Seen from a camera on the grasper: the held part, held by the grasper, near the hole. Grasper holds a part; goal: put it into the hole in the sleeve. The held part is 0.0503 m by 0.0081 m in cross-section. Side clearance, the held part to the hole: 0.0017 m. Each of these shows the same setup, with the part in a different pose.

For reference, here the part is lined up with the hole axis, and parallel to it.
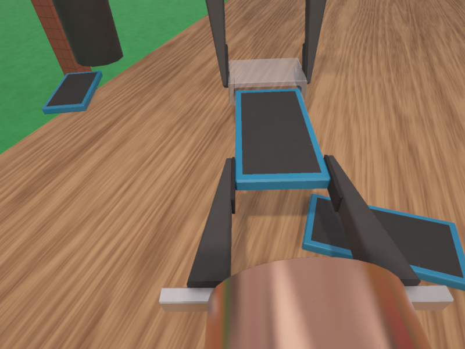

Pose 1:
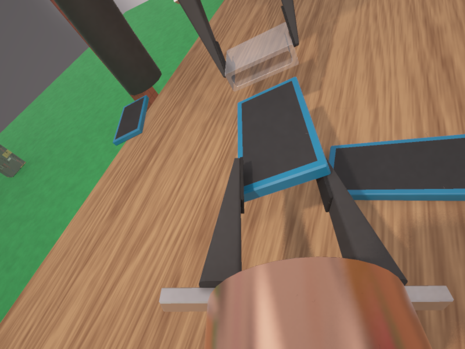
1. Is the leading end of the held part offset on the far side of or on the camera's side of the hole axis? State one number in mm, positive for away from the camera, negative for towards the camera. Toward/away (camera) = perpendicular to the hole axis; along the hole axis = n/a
5.0
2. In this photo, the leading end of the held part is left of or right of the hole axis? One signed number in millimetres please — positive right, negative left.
3.0
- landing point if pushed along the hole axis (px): [265, 74]
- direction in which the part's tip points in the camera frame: [0.01, -0.68, 0.73]

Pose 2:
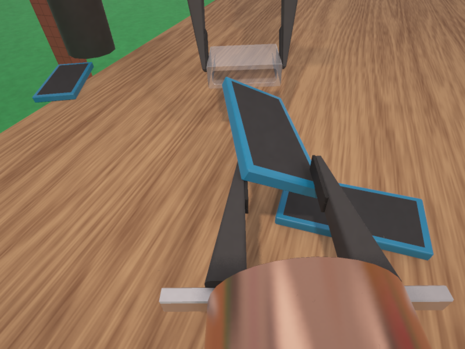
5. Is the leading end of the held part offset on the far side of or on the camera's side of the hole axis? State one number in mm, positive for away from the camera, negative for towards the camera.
4.5
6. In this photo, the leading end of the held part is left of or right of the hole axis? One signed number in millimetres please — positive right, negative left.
5.7
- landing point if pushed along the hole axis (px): [251, 81]
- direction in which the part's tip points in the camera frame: [-0.12, -0.69, 0.71]

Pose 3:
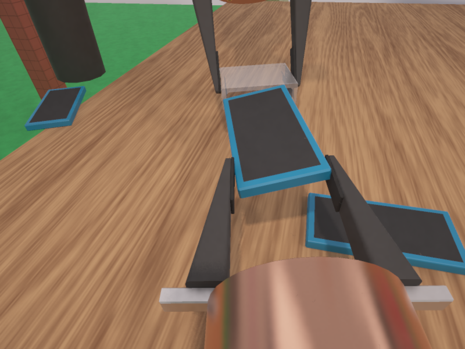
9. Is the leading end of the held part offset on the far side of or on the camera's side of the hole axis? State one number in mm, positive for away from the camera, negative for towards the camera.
-4.0
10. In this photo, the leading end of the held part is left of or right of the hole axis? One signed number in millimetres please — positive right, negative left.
-3.9
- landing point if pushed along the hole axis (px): [253, 94]
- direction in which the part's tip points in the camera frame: [-0.10, -0.66, 0.74]

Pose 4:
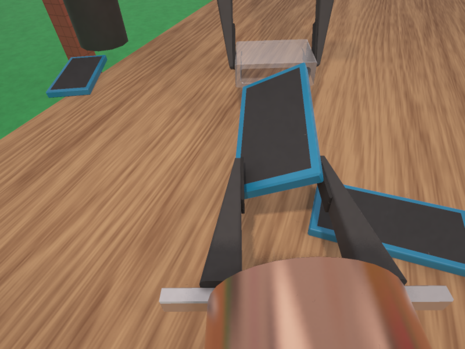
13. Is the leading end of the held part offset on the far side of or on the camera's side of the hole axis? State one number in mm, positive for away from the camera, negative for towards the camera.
0.3
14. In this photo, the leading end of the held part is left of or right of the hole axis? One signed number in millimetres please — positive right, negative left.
-1.2
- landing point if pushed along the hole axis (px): [273, 76]
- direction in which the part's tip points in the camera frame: [0.08, -0.78, 0.62]
